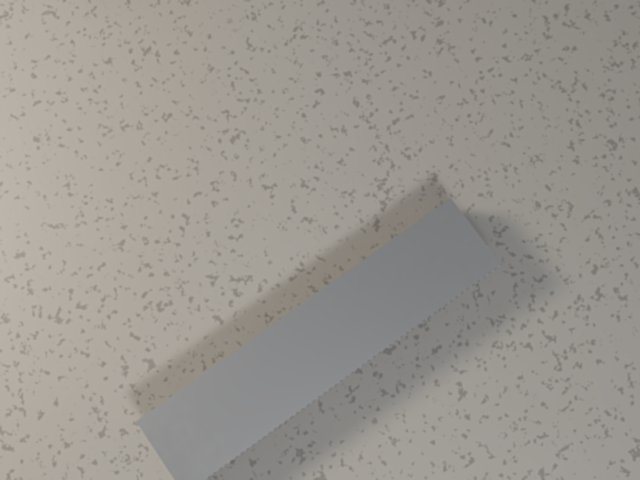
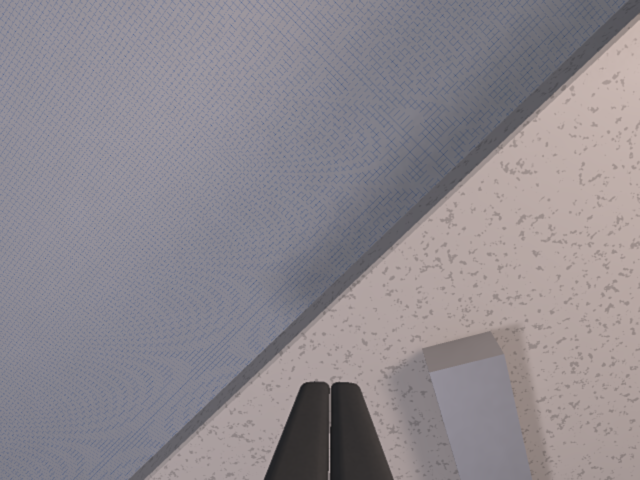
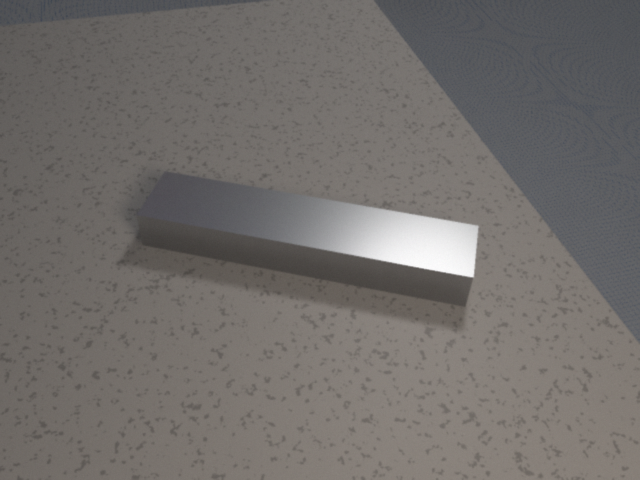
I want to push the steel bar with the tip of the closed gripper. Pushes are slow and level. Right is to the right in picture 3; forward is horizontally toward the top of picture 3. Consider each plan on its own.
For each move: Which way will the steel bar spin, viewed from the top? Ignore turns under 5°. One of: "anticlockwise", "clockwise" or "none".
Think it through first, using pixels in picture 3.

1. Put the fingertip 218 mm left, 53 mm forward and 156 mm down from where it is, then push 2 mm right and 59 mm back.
Center of mass: (307, 235)
Path: (308, 182) to (310, 243)
Looking along the push, its line passes 1 mm left of the center of mass.
That leaves almost no lever to turn it.
Answer: none

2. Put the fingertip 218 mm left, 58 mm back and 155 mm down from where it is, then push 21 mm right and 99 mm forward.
Center of mass: (307, 235)
Path: (306, 307) to (340, 193)
Looking along the push, its line passes 12 mm right of the center of mass.
Pushing on the right turns it counterclockwise.
Answer: anticlockwise

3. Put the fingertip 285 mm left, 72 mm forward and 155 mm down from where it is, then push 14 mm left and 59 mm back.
Center of mass: (307, 235)
Path: (211, 160) to (178, 217)
Looking along the push, its line passes 81 mm right of the center of mass.
Pushing on the right turns it counterclockwise.
Answer: anticlockwise

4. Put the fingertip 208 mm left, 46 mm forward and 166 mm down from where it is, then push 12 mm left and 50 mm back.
Center of mass: (307, 235)
Path: (323, 201) to (304, 252)
The line of the push goes through the center of mass.
That leaves almost no lever to turn it.
Answer: none

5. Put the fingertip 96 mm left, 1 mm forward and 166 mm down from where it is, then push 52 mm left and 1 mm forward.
Center of mass: (307, 235)
Path: (502, 251) to (420, 248)
Looking along the push, its line passes 1 mm right of the center of mass.
That leaves almost no lever to turn it.
Answer: none

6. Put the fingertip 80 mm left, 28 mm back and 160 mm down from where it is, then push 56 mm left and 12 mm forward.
Center of mass: (307, 235)
Path: (540, 279) to (443, 262)
The line of the push goes through the center of mass.
That leaves almost no lever to turn it.
Answer: none
